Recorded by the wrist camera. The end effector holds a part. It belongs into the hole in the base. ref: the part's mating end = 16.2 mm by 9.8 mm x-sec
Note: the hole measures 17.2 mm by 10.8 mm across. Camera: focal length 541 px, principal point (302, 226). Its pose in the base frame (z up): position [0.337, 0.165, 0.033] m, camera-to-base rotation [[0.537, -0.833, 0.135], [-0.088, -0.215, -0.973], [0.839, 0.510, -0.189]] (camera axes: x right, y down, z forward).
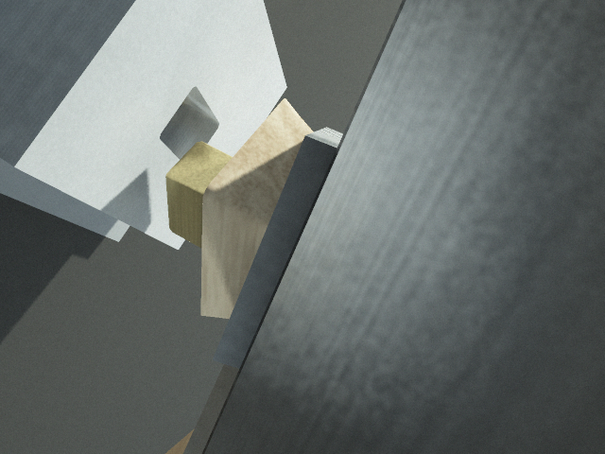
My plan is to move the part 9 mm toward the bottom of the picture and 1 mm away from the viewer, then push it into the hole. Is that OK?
No. That move goes the wrong way. Tilt the part's tail end 4° toward the bottom of the picture, pivoting on its leading end. Twist it 28° anticlockwise, as seen from its tail end. Move the part 9 mm toward the top of the picture and 1 mm away from the viewer. Then guide it straight in.
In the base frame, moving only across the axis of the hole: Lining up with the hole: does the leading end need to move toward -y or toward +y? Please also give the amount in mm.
+y, 1 mm
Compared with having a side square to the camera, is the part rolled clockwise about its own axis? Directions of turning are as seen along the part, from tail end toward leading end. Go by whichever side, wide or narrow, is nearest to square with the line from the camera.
Yes
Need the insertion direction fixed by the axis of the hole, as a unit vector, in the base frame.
[0.00, 0.00, -1.00]
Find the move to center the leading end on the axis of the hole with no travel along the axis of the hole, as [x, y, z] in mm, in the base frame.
[9.4, 0.6, 0.0]
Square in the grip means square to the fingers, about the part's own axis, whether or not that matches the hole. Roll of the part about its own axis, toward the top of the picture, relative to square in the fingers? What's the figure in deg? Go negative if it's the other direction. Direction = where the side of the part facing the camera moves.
-32
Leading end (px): (183, 186)
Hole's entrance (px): (192, 130)
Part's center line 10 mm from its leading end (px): (231, 212)
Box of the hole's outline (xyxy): [158, 84, 220, 169]
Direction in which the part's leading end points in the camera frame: [-0.88, -0.46, 0.15]
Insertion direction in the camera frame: [-0.84, -0.51, 0.19]
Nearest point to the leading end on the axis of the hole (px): (212, 142)
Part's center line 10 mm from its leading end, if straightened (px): (229, 215)
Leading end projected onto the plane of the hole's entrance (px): (163, 174)
